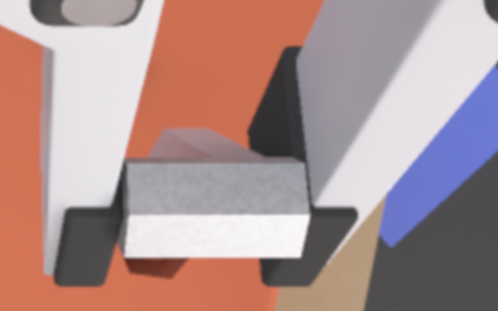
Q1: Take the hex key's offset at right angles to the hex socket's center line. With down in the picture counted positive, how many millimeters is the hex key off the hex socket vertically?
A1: -10 mm
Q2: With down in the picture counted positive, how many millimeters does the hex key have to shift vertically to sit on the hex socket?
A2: 10 mm
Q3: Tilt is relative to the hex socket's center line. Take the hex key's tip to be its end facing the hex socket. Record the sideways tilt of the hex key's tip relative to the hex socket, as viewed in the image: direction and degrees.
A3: Left, 2°
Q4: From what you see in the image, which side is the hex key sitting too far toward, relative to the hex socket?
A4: The right
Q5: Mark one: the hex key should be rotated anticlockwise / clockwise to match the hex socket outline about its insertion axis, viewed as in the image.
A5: clockwise
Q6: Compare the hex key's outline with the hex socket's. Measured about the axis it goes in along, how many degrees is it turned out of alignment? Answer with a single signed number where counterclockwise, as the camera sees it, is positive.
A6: +8 degrees
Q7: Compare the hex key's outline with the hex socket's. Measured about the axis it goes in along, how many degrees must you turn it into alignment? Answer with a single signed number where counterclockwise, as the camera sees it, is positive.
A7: -8 degrees
